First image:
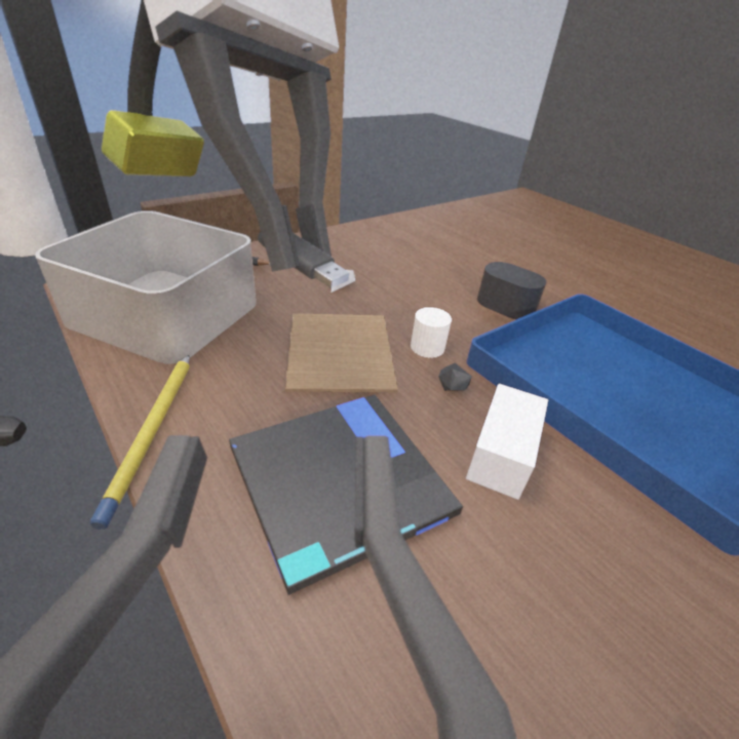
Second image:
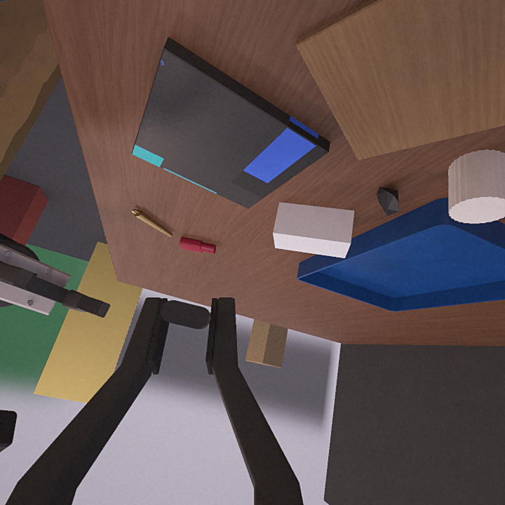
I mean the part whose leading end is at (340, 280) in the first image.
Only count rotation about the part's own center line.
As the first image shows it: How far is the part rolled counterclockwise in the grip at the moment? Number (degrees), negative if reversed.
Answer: 13.4

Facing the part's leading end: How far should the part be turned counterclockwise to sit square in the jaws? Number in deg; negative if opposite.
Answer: -13.4
